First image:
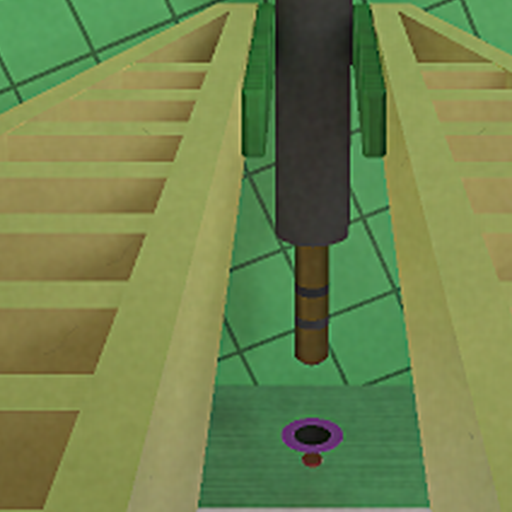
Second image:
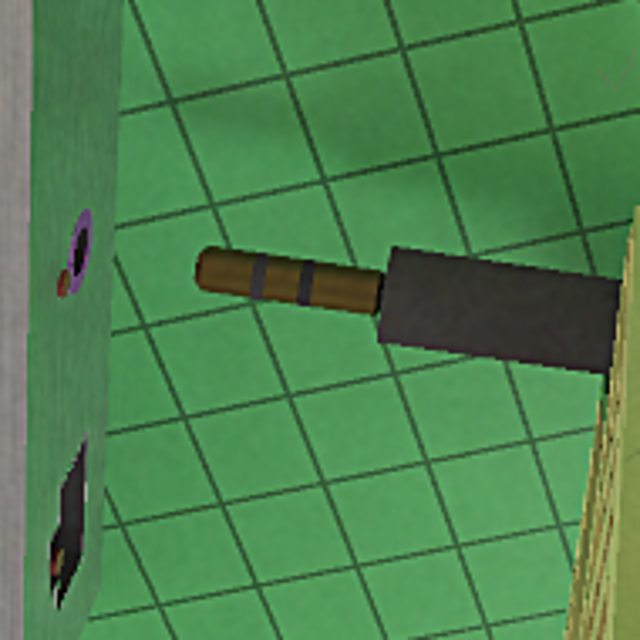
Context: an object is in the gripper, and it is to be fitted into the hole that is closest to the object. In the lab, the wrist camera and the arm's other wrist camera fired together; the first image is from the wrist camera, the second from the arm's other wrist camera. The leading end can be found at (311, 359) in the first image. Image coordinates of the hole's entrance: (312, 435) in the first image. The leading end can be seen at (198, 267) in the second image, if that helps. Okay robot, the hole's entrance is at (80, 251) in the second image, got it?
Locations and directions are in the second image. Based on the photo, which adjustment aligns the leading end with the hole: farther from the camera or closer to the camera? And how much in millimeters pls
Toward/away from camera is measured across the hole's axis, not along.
0.1 mm farther
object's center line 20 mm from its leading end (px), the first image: (312, 175)
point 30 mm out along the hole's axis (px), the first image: (312, 163)
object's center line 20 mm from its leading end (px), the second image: (464, 305)
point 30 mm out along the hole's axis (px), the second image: (480, 308)
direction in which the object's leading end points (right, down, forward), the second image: [-0.99, -0.15, -0.08]
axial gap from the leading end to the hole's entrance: 8.7 mm
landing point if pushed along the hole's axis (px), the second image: (80, 250)
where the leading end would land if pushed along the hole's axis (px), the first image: (311, 435)

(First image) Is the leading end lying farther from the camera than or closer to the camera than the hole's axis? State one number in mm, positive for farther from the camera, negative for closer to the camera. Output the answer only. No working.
0.0
